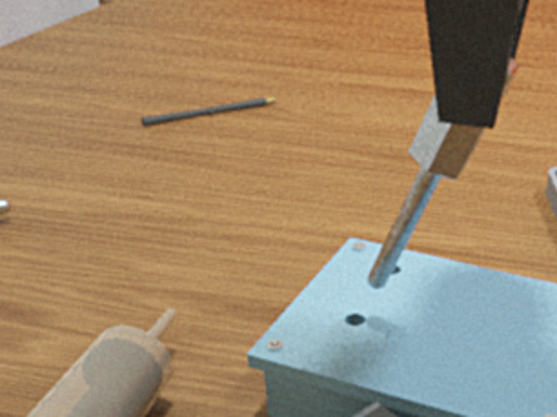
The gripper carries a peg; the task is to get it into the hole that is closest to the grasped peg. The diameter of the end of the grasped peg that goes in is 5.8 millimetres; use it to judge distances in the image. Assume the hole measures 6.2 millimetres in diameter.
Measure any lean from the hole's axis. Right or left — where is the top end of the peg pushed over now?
It is pushed over to the right.

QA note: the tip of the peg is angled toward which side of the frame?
Left

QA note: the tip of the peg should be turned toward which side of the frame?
Right

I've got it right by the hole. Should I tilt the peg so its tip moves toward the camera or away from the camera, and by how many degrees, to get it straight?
Tip toward the camera, 7.3°

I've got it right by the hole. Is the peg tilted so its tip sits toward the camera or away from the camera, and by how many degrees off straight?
Tip away from the camera, 7.3°

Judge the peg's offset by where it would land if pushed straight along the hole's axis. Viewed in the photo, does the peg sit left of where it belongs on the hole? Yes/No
No

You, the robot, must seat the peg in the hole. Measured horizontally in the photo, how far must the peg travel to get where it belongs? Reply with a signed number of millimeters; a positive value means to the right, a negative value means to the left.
-5.2 mm
